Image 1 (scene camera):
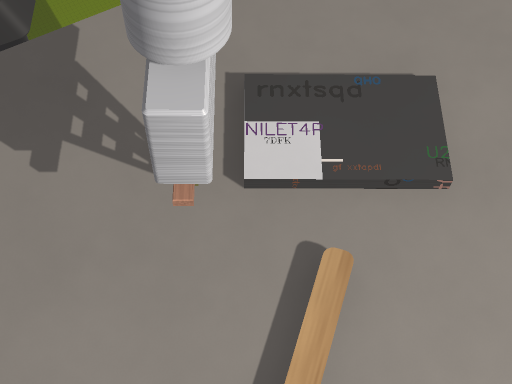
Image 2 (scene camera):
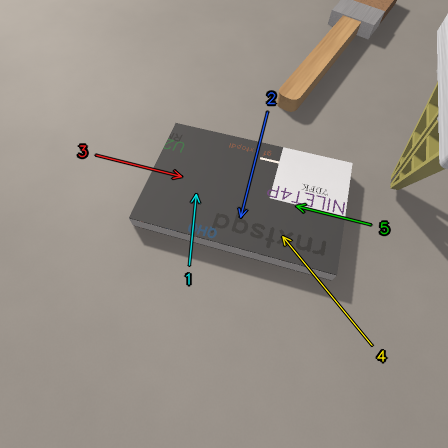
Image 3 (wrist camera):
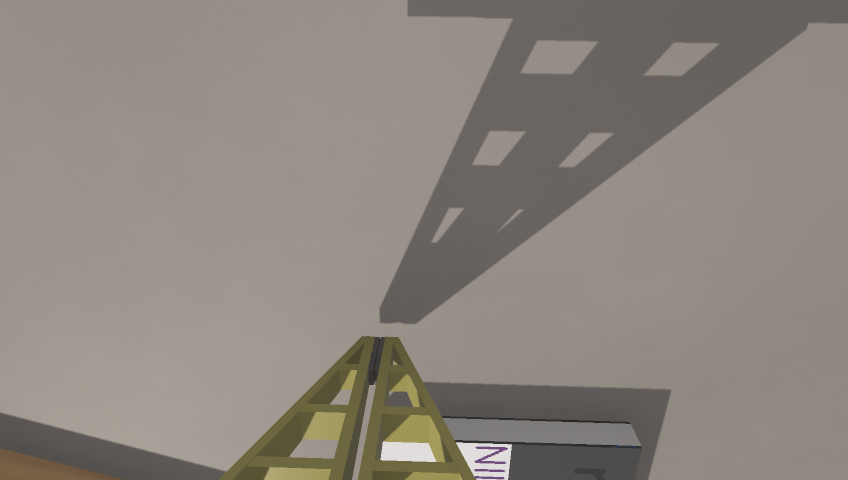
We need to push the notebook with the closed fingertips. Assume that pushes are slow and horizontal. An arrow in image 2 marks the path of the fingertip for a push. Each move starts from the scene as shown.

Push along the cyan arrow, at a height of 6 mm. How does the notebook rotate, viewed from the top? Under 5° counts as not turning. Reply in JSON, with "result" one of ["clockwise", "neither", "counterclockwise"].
{"result": "clockwise"}

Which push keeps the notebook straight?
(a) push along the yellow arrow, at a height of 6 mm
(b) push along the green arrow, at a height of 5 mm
(b)
